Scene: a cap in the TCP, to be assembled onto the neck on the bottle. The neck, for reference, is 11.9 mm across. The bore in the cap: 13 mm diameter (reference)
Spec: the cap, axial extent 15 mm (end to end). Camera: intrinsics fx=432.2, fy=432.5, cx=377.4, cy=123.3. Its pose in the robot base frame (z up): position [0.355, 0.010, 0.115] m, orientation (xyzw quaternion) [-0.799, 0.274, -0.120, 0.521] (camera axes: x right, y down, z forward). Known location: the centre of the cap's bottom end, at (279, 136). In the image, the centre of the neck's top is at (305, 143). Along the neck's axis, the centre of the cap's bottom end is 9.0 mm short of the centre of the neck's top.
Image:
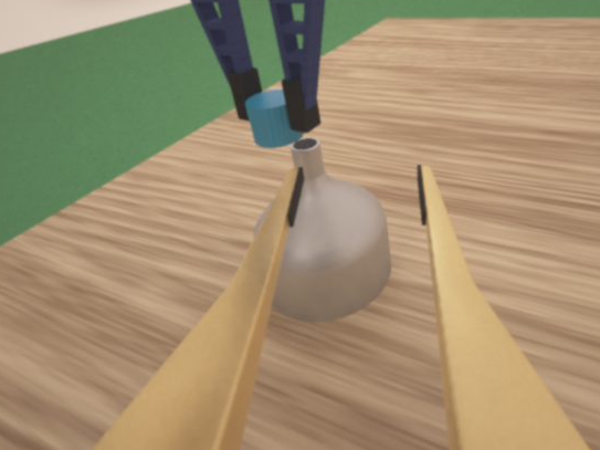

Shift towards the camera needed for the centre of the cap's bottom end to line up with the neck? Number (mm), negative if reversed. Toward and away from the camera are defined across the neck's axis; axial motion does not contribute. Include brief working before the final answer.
Lower end at (279, 136), neck at (305, 143)
Gap along the axis ≈ 9.0 mm
Pushed straight on, it lands at (284, 157)
Its miss has a component of 8.8 px nearer to the camera
Scale that way ≈ 1.18 px/mm
Offset = 8.8 / 1.18 = 7.5 mm
Final answer: -7.5
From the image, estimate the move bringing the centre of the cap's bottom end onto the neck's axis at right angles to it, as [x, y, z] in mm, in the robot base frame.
[10.8, 4.2, 0.0]
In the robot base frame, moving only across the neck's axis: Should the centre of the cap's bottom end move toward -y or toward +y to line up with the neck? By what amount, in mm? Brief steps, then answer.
Move to the right ≈ 8.8 mm, along [0.94, -0.33, 0.00]
Move further from the camera ≈ 7.5 mm, along [0.33, 0.94, 0.00]
y: 8.8 × -0.33 + 7.5 × 0.94 = 4.1 mm
Final answer: 4.1 mm +y
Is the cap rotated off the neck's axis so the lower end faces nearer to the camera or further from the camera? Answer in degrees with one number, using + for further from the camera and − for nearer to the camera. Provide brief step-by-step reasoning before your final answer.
If it were straight, the cap would be seen about 65° from end-on
It's seen about 65° from end-on
Its upper end leans 65 - 65 = 0°
Final answer: 0
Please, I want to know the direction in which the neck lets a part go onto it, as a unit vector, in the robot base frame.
[0.00, 0.00, -1.00]
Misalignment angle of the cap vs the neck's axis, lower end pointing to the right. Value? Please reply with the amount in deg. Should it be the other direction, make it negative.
0
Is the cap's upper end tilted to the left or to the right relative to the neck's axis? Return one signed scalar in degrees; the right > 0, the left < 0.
0
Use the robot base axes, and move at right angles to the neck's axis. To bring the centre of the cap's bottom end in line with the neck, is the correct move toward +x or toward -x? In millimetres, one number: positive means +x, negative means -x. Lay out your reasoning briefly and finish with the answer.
Move to the right ≈ 8.8 mm, along [0.94, -0.33, 0.00]
Move further from the camera ≈ 7.5 mm, along [0.33, 0.94, 0.00]
x: 8.8 × 0.94 + 7.5 × 0.33 = 10.7 mm
Final answer: 10.7
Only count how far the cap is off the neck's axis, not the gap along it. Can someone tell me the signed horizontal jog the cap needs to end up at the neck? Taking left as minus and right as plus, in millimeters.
+8.8 mm
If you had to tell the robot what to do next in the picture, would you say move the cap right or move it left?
I'd say move it right.
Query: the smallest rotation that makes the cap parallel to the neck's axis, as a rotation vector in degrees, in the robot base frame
[0, 0, 0]
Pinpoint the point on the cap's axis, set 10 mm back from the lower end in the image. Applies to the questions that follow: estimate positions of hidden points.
(274, 111)
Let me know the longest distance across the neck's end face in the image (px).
30
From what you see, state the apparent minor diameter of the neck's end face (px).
13
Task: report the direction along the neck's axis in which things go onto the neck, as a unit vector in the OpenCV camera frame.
[0.09, 0.90, 0.43]
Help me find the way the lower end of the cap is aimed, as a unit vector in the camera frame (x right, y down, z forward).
[0.09, 0.90, 0.43]
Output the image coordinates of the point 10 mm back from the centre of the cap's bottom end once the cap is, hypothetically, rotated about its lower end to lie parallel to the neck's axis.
(274, 111)
